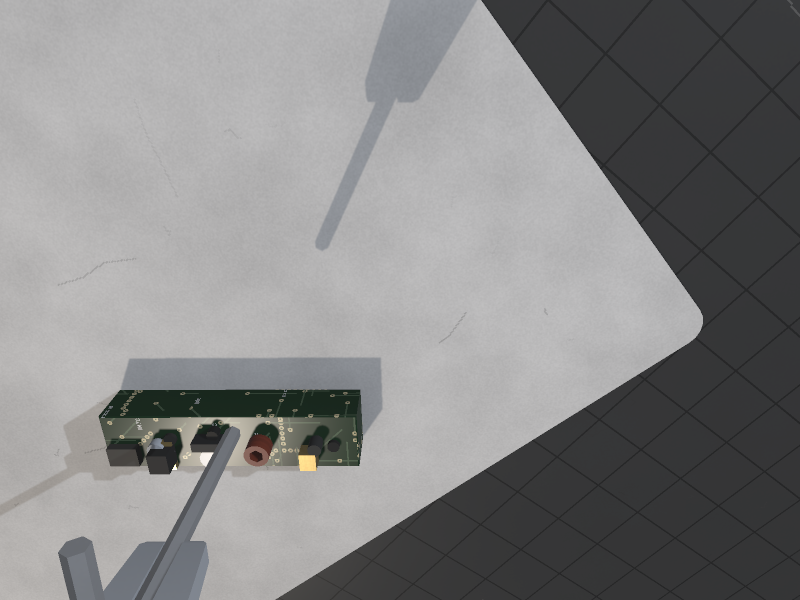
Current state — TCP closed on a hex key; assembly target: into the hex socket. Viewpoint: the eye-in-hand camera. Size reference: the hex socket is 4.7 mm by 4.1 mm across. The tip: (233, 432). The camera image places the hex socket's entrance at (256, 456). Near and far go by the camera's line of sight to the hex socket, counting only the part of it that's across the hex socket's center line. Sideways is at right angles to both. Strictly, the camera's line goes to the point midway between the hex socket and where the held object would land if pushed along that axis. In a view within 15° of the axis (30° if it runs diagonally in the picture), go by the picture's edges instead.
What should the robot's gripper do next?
Tilt the hex key's tail end 6° away from the camera, pivoting on its tip. Shift the hex key 0.0086 m right and 0.0247 m away from the camera. Then slide it straight in.
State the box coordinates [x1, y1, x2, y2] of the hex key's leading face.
[226, 425, 240, 438]
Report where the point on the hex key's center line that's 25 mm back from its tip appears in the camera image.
(203, 491)
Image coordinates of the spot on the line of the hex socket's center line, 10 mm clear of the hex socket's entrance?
(247, 478)
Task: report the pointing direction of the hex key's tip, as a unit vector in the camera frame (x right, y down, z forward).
[0.00, -0.31, 0.95]
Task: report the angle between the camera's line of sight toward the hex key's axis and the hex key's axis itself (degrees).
34
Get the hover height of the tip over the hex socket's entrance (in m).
0.0218
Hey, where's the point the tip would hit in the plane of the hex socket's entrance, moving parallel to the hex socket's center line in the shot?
(253, 386)
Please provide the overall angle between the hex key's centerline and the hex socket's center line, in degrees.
6
